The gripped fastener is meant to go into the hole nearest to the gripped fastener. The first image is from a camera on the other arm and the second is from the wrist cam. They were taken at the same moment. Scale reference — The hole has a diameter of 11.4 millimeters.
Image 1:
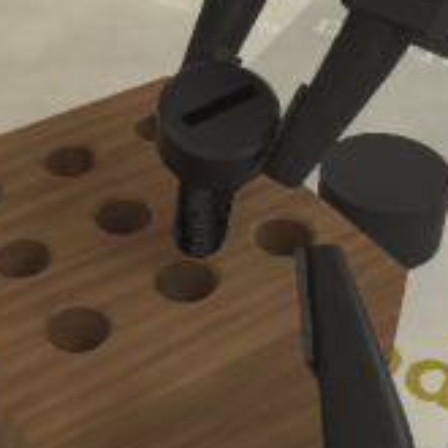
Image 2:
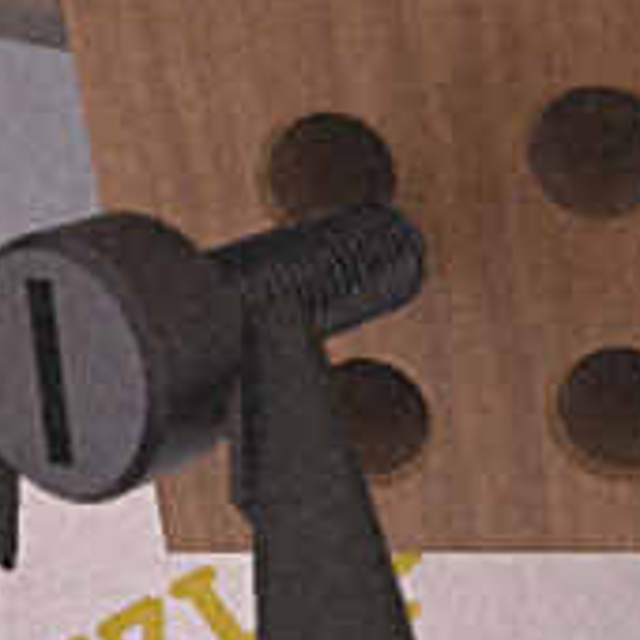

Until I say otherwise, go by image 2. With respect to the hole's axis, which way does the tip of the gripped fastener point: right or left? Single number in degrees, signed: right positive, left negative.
20.6
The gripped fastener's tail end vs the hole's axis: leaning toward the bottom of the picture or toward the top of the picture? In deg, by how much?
Up, 3.4°
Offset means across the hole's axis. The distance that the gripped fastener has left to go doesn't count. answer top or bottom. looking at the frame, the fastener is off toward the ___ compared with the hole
bottom
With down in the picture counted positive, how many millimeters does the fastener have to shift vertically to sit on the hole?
-5.0 mm
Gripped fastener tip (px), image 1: (198,235)
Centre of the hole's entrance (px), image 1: (185,277)
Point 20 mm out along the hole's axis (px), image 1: (184,191)
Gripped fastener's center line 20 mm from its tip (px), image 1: (208,177)
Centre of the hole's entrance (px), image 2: (328,178)
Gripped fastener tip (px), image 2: (380,255)
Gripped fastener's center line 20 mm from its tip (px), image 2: (235,307)
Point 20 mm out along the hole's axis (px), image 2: (263,250)
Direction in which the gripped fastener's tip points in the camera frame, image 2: [0.65, -0.20, 0.74]
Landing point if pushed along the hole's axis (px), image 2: (390,240)
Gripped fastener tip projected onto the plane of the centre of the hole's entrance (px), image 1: (198,251)
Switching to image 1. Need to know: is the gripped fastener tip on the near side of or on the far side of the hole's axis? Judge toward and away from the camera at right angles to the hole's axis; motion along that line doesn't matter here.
Far side
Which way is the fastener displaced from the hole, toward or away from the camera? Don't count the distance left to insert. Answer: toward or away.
away
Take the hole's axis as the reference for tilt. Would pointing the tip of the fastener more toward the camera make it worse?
No
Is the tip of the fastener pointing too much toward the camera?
No
